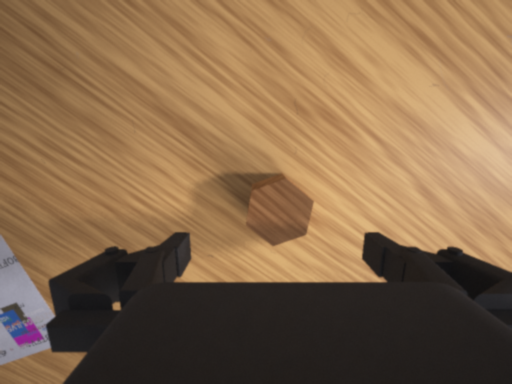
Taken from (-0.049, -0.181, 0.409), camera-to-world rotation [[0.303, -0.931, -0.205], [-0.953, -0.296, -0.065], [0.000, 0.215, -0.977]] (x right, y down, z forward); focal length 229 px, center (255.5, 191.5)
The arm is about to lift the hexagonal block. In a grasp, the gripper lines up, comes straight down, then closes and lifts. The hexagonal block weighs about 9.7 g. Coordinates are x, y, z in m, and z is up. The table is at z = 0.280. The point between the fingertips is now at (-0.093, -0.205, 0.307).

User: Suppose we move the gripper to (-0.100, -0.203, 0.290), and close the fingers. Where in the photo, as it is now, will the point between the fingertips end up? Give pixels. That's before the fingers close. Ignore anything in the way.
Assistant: (265, 242)

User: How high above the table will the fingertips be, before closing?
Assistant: 0.010 m

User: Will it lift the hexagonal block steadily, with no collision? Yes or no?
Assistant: No

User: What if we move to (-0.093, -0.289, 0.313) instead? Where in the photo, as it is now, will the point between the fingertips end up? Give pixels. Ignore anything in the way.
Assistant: (443, 301)

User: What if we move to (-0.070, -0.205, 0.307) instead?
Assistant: (291, 202)

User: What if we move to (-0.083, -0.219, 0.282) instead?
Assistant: (300, 219)
